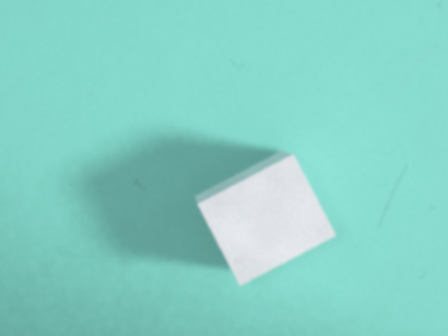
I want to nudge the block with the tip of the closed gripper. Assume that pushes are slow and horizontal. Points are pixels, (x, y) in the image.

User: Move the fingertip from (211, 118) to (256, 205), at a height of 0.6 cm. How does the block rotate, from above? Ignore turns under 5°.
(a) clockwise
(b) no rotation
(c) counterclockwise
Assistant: b
